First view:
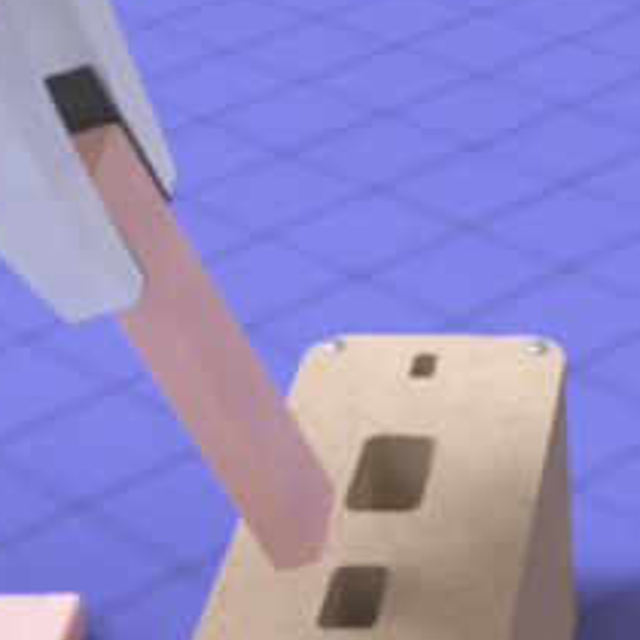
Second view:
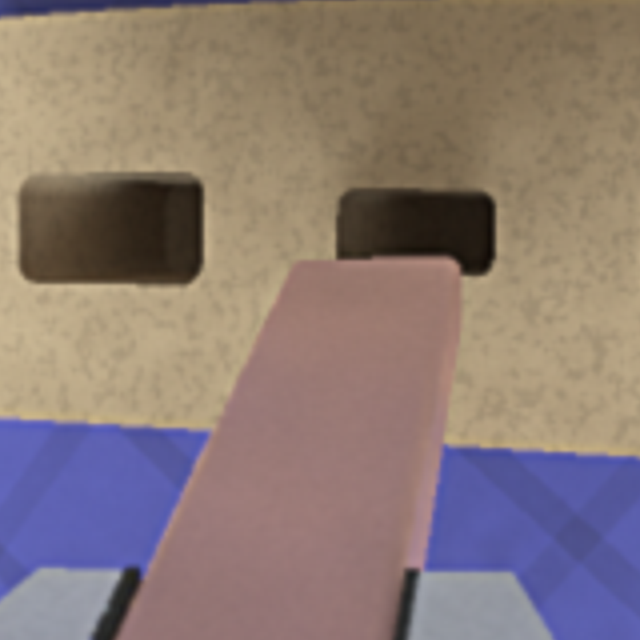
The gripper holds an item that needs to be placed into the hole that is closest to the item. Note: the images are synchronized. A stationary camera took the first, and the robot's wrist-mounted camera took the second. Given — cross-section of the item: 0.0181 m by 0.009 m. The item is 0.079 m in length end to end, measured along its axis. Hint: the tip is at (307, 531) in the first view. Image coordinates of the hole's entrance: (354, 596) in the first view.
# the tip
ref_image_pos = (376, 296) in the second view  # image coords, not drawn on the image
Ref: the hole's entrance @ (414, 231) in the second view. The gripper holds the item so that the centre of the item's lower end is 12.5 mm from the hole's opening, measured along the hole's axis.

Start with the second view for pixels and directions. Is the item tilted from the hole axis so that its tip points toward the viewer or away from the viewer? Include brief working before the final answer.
Tip at (376, 296)
50 mm back along its center line: (303, 532)
If it were straight, that would be at (160, 322)
The difference has a component of 109.0 px toward the viewer
At about 12.13 px/mm, that's 109.0 / 12.13 = 9.0 mm
Its tail end leans asin(9.0 / 50) = 10° that way, so its tip points away from the viewer
=> Away

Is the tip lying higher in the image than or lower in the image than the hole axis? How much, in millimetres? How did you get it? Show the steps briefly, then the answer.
Tip at (376, 296), hole at (414, 231)
Gap along the axis ≈ 12.5 mm
Pushed straight in, it lands at (412, 292)
Its miss has a component of 59.8 px toward the bottom of the picture
Scale that way ≈ 8.8 px/mm
Offset = 59.8 / 8.8 = 6.8 mm
=> Lower, 6.8 mm
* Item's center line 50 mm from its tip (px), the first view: (169, 306)
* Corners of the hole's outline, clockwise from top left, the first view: (335, 564), (392, 565), (374, 630), (314, 629)
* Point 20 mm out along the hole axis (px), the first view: (345, 492)
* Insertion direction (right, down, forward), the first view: [0.03, 0.91, 0.41]
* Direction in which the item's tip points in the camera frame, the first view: [0.35, 0.77, 0.54]
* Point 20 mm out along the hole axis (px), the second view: (355, 231)
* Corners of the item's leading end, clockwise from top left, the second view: (298, 265), (452, 263), (454, 326), (303, 328)
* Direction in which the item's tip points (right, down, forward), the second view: [0.00, -0.47, 0.88]
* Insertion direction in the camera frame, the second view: [0.20, -0.16, 0.97]
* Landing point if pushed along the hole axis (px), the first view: (313, 595)
